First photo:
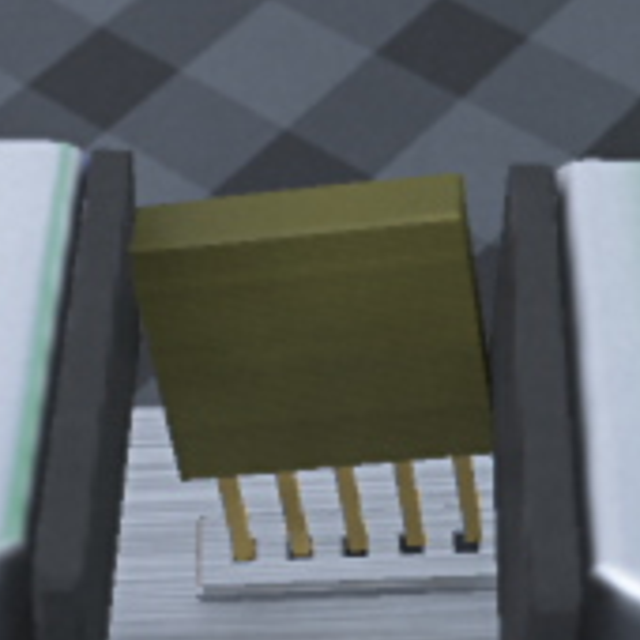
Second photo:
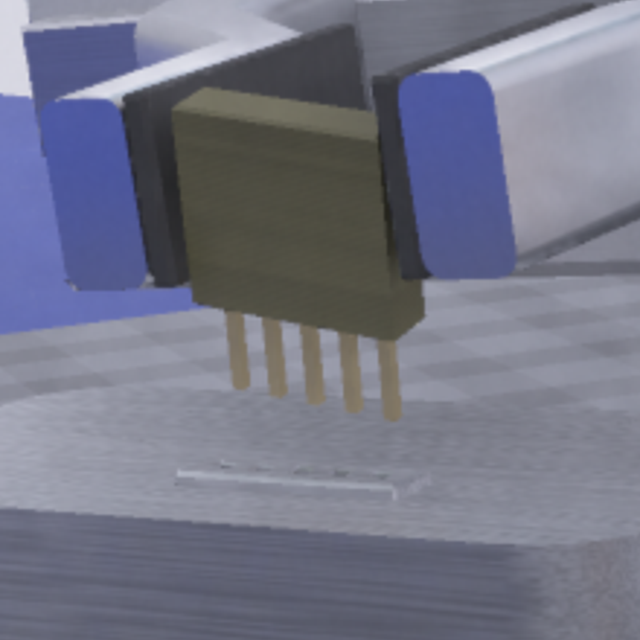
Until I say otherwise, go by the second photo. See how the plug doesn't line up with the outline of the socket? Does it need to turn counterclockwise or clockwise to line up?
counterclockwise
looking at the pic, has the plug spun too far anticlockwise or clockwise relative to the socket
clockwise
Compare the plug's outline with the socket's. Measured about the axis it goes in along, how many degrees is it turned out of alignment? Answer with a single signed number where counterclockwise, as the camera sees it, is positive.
-3 degrees
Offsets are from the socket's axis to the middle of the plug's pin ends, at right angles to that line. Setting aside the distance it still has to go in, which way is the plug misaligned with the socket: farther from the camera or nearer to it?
Farther
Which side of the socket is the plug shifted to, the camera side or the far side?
The far side, 2.9 mm.
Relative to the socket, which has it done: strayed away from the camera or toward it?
away
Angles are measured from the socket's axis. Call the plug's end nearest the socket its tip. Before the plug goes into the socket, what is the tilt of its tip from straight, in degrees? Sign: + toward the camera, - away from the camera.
-15°
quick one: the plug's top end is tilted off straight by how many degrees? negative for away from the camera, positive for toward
+15°
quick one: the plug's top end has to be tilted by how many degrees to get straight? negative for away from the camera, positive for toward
-15°
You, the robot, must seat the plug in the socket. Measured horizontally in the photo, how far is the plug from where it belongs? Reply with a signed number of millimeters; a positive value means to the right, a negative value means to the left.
+1.6 mm
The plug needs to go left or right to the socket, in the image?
Left
